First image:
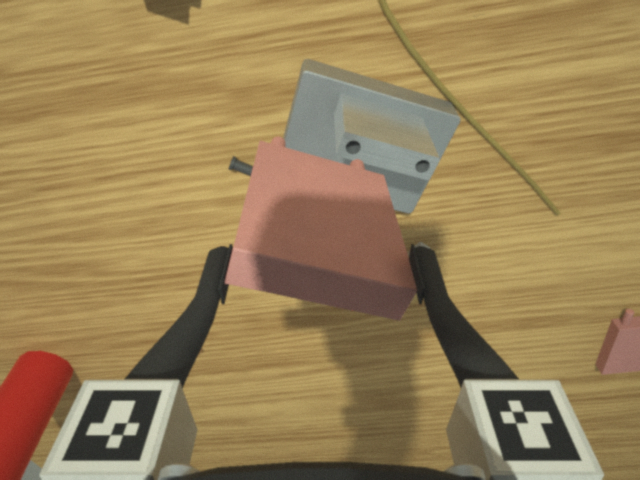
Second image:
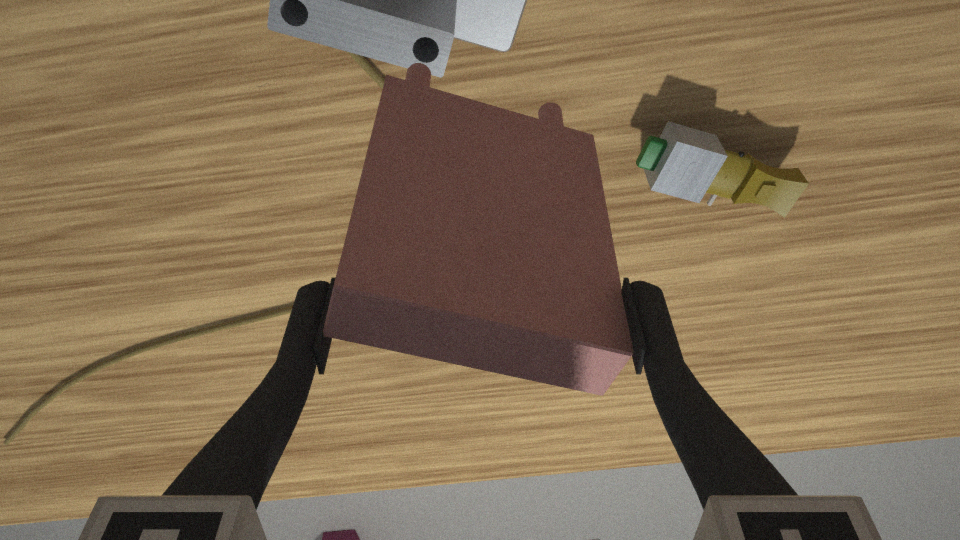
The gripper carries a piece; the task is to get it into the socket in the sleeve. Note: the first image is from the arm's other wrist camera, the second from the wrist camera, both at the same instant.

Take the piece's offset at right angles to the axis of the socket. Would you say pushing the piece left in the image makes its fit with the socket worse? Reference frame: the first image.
Yes
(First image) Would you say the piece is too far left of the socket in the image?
Yes
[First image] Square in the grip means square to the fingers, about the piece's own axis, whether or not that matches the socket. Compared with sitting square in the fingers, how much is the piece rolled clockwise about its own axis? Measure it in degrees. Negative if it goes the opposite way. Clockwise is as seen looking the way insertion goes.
17
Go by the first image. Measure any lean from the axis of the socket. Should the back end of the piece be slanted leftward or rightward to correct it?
It should be slanted leftward.
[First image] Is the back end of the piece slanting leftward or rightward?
It slants rightward.
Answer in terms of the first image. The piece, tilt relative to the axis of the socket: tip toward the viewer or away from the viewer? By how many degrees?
4° away
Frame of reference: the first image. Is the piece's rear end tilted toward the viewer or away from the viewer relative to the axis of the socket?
toward
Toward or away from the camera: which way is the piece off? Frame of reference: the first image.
Toward the camera
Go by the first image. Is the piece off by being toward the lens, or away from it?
Toward the lens, 14 mm.
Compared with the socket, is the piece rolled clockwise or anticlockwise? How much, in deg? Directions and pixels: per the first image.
1° clockwise
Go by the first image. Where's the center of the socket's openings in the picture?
[388, 157]
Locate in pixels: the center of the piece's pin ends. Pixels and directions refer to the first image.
[318, 154]
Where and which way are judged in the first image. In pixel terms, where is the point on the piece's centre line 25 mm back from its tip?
[319, 184]
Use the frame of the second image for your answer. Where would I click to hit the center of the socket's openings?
[361, 31]
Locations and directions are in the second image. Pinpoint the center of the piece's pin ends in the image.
[485, 92]
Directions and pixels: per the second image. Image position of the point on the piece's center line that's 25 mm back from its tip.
[484, 151]
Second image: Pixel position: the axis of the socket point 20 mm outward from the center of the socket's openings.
[349, 64]
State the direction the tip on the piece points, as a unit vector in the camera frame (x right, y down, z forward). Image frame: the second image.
[0.02, -0.68, 0.73]
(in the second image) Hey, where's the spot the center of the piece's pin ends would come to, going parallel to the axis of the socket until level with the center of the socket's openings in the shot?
[485, 67]
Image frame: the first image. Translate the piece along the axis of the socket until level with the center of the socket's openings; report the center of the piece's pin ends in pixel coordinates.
[318, 137]
